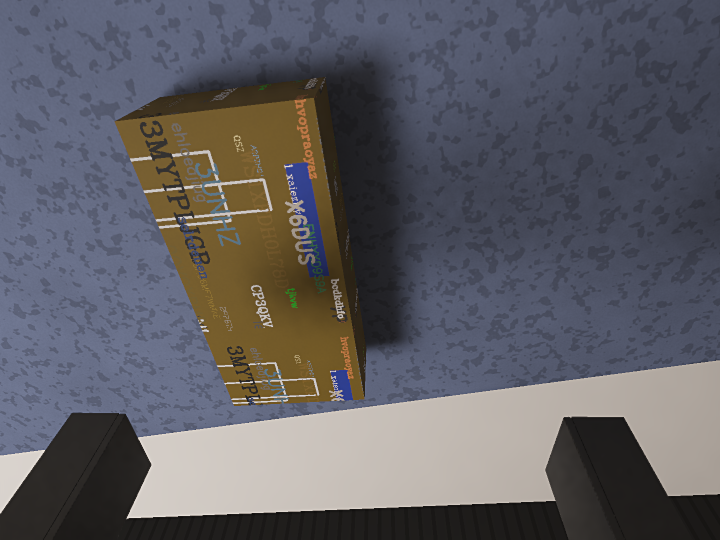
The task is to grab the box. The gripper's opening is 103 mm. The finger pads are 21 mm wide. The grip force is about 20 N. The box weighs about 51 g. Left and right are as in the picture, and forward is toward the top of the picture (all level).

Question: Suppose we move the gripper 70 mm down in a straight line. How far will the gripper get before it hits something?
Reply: About 57 mm
